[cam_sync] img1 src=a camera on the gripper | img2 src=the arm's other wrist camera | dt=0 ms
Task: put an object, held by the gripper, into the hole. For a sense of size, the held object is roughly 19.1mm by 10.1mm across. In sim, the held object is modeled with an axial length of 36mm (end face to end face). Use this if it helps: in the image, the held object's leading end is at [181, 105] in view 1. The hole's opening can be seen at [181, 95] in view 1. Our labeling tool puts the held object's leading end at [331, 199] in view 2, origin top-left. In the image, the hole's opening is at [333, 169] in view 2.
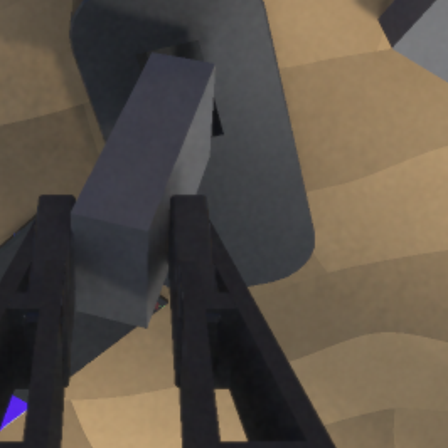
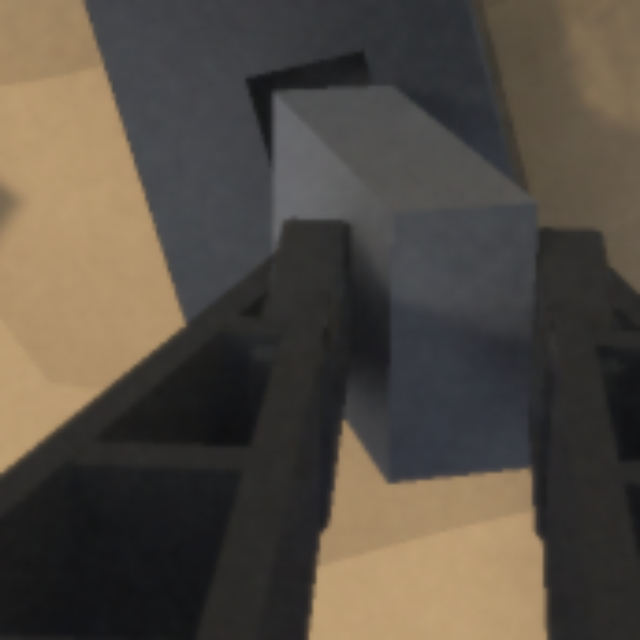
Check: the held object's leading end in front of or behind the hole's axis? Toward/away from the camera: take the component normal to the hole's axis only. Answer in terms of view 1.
In front
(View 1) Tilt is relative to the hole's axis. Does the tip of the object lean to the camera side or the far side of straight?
It leans to the camera side, by 3°.
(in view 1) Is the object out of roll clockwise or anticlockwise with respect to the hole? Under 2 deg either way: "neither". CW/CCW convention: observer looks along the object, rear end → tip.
Clockwise
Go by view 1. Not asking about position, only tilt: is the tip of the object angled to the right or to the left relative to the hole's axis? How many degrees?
18 deg right
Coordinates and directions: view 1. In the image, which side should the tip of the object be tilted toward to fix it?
Left
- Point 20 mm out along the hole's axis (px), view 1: [188, 171]
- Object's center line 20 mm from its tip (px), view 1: [145, 190]
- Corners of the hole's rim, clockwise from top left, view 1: [135, 54], [198, 39], [224, 134], [164, 147]
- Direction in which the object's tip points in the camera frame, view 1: [0.30, -0.57, 0.77]
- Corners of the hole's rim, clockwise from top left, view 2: [244, 77], [363, 50], [419, 258], [304, 283]
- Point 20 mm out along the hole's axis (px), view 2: [316, 259]
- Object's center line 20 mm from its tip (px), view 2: [397, 272]
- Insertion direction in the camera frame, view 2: [0.01, -0.34, 0.94]
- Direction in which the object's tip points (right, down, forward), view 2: [-0.30, -0.25, 0.92]
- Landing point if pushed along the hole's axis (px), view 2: [335, 180]
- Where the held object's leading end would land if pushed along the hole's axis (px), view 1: [180, 90]
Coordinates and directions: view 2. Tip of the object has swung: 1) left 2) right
1
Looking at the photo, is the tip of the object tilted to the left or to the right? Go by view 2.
To the left.
